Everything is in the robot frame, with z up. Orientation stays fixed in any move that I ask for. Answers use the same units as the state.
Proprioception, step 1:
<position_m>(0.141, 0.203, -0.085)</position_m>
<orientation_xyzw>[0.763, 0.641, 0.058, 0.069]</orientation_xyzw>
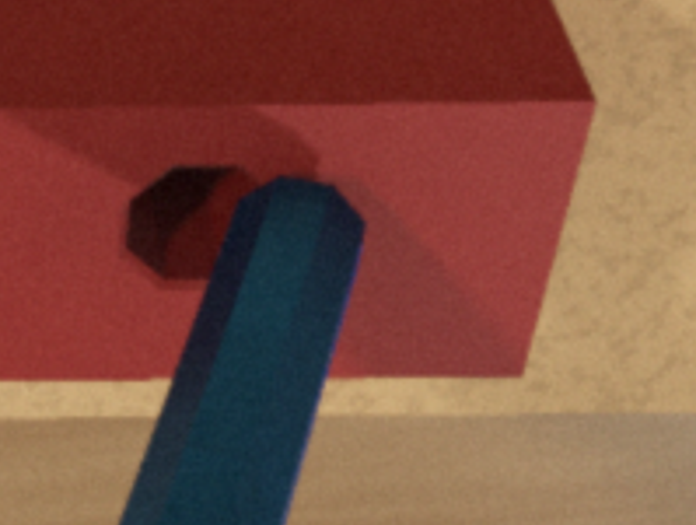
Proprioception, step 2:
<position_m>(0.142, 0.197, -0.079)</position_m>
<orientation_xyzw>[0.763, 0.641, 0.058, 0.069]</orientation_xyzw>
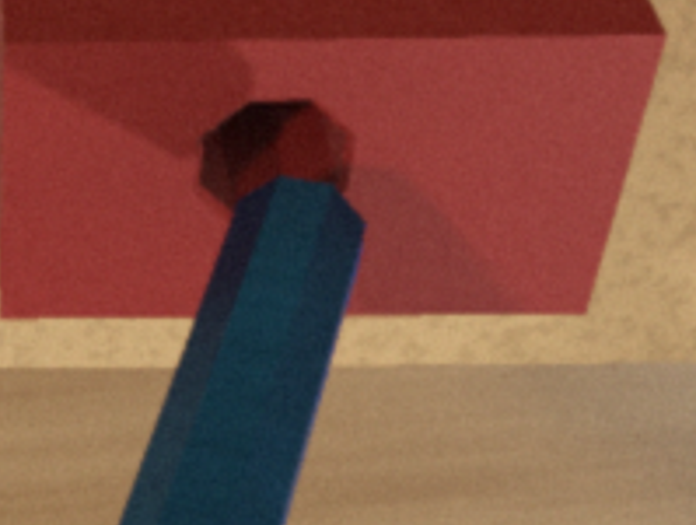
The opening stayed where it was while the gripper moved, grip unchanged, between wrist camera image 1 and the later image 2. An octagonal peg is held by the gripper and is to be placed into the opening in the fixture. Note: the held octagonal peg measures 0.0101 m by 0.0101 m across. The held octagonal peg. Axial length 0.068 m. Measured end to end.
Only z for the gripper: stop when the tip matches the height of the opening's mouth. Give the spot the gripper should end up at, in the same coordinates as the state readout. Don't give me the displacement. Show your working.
Now at (0.142, 0.197, -0.079)
Move by (0.000, 0.000, -0.009)
x: 0.142 + 0.000 = 0.142
y: 0.197 + 0.000 = 0.197
z: -0.079 - 0.009 = -0.088
Answer: (0.142, 0.197, -0.088)

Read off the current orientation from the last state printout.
[0.763, 0.641, 0.058, 0.069]
